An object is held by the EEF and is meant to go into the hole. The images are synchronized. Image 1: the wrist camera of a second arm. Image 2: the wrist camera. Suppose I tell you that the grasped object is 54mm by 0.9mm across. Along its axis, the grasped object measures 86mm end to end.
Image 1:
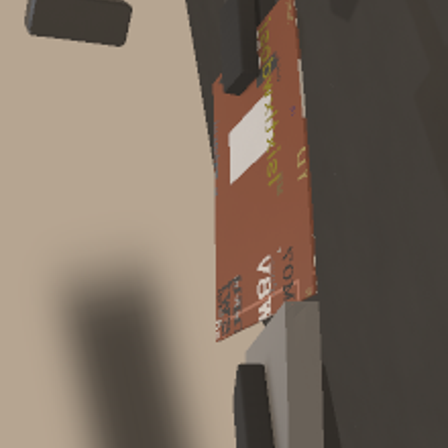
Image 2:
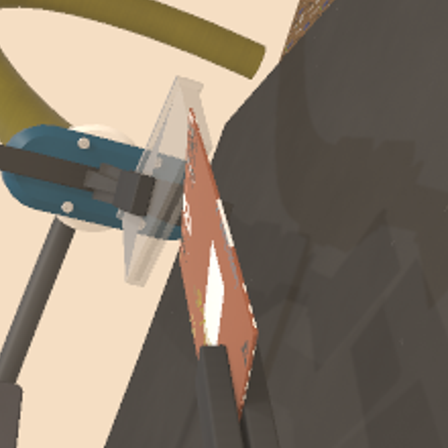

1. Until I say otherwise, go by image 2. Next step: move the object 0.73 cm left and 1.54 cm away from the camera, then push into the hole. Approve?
No. Twist the object 19 degrees clockwise, as seen from its back end. Then make that move, and slide it straight in.
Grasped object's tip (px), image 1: (259, 321)
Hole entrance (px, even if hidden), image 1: (275, 331)
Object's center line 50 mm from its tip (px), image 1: (254, 143)
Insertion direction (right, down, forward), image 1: [0.00, 0.97, -0.22]
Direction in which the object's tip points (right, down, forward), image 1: [-0.02, 0.97, -0.26]
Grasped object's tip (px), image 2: (185, 188)
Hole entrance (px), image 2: (166, 219)
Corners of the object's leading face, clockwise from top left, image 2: (188, 111), (192, 111), (182, 255), (179, 255)
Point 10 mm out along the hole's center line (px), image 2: (168, 240)
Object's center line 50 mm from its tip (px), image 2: (212, 305)
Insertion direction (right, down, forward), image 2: [-0.03, -0.71, 0.70]
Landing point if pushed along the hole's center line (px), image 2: (183, 177)
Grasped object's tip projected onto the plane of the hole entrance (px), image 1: (260, 344)
